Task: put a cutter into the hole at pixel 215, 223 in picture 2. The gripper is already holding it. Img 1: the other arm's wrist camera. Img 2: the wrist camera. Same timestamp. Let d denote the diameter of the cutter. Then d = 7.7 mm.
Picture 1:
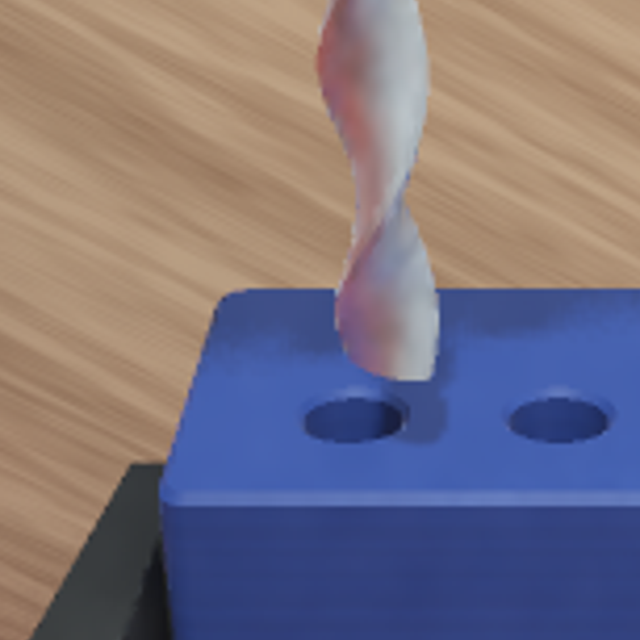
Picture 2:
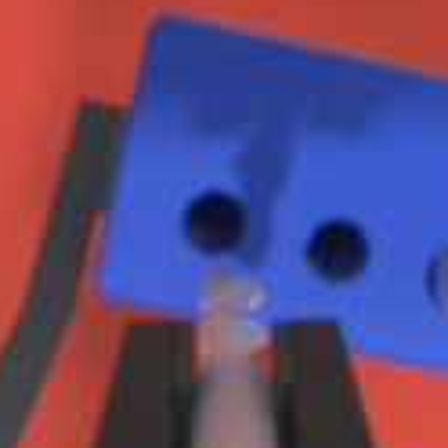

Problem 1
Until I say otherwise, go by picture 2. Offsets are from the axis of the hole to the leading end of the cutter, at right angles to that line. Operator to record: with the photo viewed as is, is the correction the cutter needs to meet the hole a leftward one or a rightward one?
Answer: Leftward

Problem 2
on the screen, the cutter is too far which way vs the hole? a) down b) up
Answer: a

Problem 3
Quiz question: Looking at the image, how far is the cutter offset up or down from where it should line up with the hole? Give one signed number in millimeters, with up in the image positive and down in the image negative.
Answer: -6.8 mm

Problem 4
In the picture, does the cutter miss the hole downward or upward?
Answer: It misses downward in the picture.

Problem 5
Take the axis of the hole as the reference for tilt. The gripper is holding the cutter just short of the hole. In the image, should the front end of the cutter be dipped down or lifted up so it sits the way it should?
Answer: down
